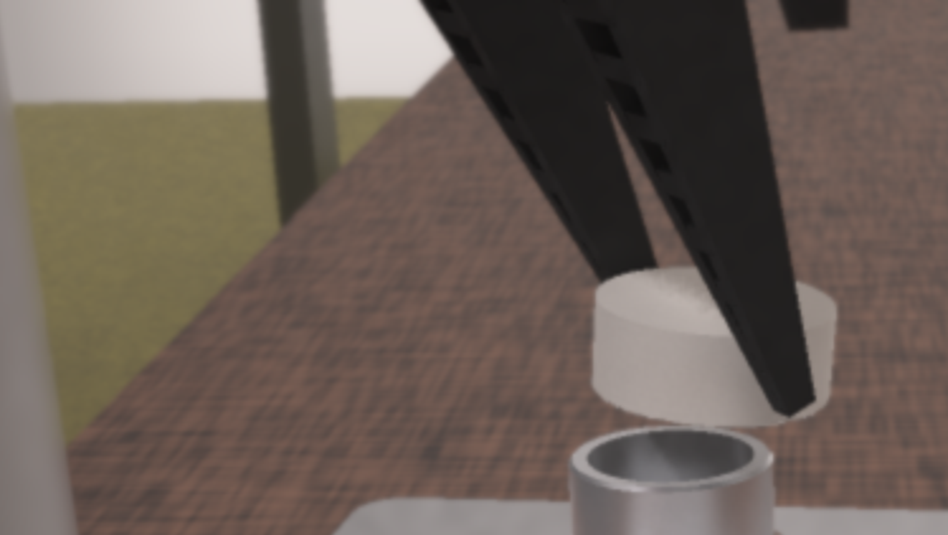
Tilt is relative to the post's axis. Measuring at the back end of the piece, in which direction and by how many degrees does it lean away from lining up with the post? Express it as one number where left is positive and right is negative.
-5°
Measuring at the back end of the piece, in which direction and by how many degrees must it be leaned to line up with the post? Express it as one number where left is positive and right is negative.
+5°
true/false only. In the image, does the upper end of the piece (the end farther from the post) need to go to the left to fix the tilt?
true
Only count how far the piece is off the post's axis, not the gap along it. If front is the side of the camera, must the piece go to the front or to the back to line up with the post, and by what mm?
To the front, 2.8 mm.
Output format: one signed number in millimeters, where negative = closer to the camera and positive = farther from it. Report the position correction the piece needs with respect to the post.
-2.8
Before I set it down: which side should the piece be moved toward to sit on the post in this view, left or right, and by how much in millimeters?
Left, 6.1 millimeters
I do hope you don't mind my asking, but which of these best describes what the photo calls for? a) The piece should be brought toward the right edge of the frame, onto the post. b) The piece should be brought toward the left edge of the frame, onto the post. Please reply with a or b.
b
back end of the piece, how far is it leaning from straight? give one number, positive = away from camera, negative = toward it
-2°
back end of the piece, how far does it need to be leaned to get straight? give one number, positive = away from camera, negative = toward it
+2°
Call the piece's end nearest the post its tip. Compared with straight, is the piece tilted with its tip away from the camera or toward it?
It's tilted with its tip away from the camera.
